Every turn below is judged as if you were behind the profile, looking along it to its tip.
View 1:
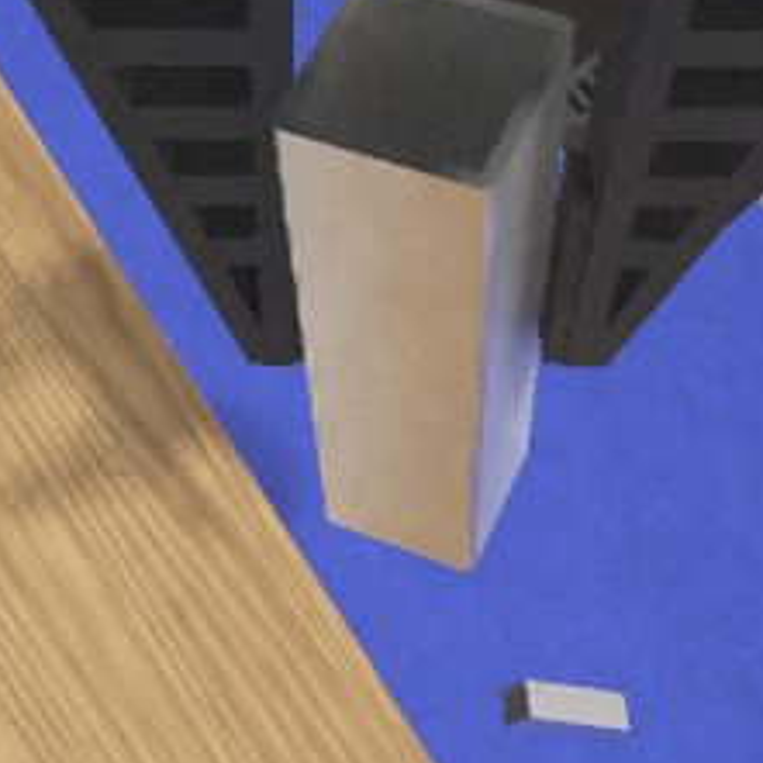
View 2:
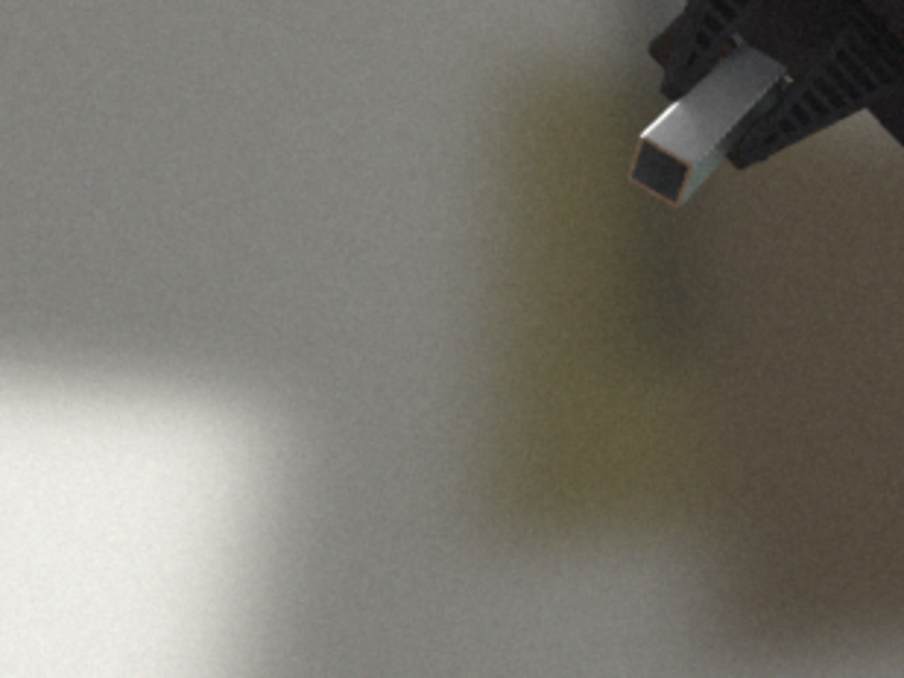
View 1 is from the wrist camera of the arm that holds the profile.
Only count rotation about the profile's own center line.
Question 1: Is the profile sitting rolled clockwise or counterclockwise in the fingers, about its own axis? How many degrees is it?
24° clockwise
